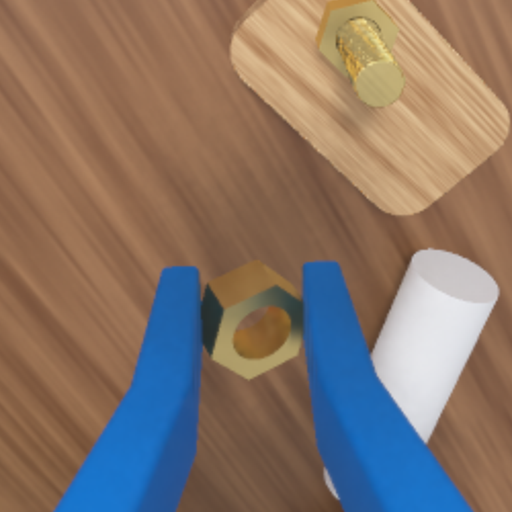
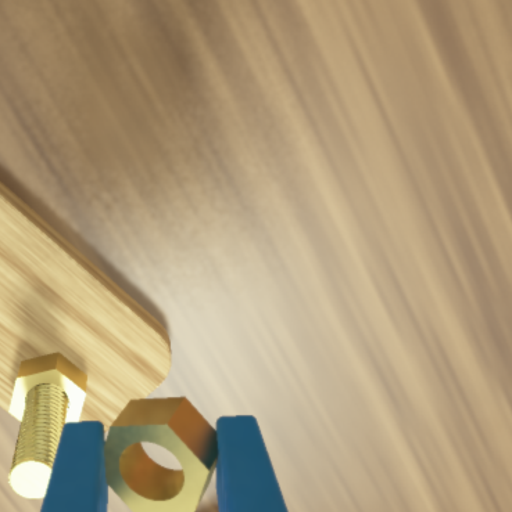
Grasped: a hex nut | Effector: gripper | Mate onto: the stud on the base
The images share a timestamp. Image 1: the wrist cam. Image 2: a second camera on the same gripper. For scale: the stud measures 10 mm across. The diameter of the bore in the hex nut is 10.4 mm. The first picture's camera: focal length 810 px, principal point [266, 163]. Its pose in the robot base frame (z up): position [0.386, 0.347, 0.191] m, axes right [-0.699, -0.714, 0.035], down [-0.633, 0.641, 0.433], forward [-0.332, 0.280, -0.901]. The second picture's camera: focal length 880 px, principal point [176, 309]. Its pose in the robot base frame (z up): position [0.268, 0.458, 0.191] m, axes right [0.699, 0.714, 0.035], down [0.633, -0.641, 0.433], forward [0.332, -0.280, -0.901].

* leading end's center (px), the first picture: [242, 305]
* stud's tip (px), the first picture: [380, 84]
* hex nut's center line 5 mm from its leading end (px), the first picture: [254, 321]
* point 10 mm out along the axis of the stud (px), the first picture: [389, 104]
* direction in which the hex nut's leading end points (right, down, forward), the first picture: [-0.40, -0.40, 0.82]
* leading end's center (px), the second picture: [170, 441]
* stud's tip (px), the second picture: [32, 480]
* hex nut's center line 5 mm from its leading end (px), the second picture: [159, 459]
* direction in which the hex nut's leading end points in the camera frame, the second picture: [0.33, -0.40, 0.85]
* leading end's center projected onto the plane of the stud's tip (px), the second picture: [166, 351]
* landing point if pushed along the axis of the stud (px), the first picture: [241, 219]
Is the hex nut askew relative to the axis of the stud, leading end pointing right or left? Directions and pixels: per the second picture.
right
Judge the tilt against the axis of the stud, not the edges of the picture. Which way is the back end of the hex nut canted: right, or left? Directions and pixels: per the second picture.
It's canted left.
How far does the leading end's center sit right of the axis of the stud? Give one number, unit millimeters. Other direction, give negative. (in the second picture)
23.5
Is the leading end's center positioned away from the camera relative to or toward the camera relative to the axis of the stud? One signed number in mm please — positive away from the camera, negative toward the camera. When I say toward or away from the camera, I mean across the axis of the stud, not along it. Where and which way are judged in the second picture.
-31.8
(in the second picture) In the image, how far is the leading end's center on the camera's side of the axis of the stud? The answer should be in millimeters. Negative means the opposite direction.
31.8
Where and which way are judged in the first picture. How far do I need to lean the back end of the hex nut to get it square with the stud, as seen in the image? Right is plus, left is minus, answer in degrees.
-21°
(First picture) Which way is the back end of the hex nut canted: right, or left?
It's canted right.
